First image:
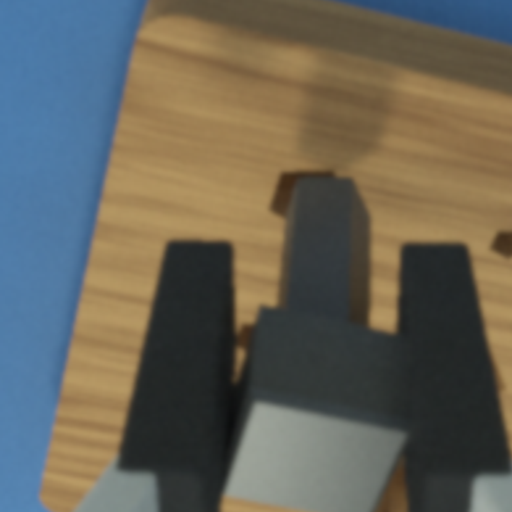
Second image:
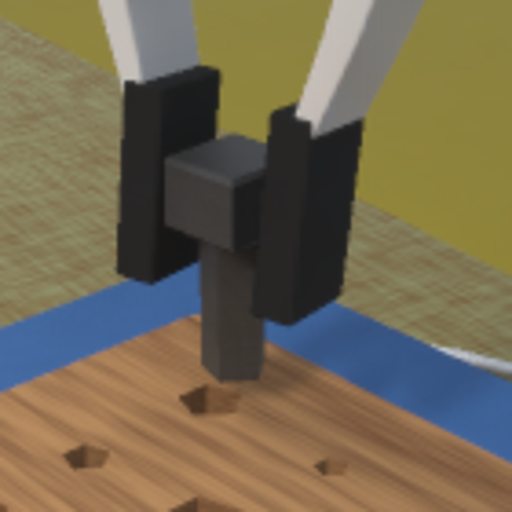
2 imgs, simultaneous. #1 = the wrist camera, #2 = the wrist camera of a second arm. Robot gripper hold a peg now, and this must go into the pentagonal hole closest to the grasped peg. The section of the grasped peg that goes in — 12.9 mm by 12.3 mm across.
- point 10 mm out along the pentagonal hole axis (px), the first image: (307, 242)
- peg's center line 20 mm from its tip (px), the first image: (321, 302)
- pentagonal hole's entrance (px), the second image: (211, 400)

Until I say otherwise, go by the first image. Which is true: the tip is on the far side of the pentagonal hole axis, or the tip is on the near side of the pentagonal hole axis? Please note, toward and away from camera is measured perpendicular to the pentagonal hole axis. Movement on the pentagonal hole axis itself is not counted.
near side

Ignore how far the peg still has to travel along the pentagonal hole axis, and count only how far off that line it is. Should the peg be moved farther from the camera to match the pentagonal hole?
Yes

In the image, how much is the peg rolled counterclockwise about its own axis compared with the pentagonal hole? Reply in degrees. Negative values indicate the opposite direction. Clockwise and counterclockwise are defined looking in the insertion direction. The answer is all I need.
1
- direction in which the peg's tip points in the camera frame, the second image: [0.04, 0.82, 0.57]
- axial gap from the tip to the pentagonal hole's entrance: 6 mm
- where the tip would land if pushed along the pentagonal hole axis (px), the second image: (234, 395)
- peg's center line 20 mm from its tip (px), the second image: (234, 278)
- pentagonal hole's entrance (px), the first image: (308, 199)
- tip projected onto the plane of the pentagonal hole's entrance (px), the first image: (327, 177)
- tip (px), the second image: (234, 369)
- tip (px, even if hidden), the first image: (327, 203)
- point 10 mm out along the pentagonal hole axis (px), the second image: (211, 357)

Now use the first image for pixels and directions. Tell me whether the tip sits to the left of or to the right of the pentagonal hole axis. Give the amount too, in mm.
3 mm right

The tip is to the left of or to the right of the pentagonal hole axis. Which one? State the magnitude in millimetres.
3 mm right

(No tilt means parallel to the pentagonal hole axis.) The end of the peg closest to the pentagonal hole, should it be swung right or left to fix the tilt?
It should be swung left.
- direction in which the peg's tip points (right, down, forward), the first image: [0.04, -0.53, 0.85]
